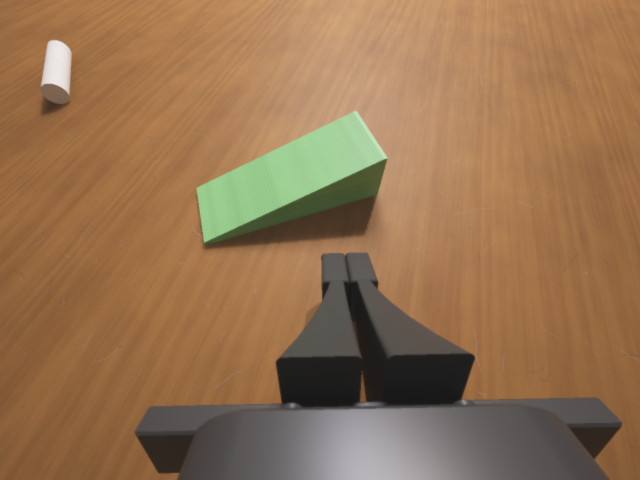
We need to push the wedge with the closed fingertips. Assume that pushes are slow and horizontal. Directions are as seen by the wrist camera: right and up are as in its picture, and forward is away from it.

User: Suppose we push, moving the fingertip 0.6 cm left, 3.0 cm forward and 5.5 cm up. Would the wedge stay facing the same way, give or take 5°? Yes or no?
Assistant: No
